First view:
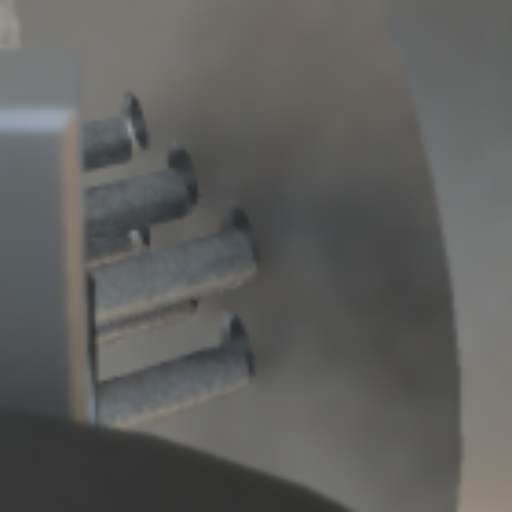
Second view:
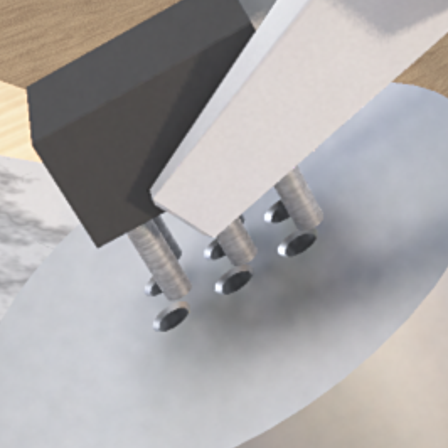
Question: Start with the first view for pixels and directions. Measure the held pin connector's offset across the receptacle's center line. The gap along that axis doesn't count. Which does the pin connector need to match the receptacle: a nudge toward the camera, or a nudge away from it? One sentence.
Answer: It needs a nudge away from the camera.
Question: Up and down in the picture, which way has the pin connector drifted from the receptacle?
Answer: Down
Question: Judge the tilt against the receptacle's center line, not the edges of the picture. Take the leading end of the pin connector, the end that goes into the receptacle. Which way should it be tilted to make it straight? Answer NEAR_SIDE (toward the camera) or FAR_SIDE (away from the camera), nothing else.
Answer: NEAR_SIDE
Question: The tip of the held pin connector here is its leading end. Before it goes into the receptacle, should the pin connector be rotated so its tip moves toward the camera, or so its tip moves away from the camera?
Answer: It should be rotated so its tip moves toward the camera.
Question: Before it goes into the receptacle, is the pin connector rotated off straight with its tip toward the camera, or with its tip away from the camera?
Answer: It's rotated with its tip away from the camera.
